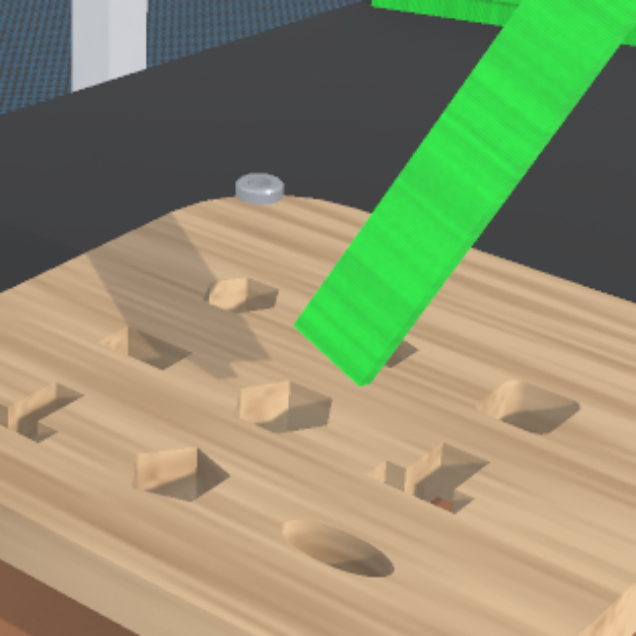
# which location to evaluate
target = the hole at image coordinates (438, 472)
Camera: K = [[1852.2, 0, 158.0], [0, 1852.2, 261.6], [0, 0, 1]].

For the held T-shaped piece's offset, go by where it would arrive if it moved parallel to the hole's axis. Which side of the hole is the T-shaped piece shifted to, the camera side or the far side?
The far side, 2.7 mm.

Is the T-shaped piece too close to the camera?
No.

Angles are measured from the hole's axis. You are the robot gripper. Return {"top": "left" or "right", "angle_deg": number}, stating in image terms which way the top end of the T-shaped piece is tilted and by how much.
{"top": "right", "angle_deg": 30}

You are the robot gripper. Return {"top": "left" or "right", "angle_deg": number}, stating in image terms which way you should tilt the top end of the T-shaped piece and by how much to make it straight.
{"top": "left", "angle_deg": 30}

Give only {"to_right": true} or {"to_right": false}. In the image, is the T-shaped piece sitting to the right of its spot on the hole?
{"to_right": false}

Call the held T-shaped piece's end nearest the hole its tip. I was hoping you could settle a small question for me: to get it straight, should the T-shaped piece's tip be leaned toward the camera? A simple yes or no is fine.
No
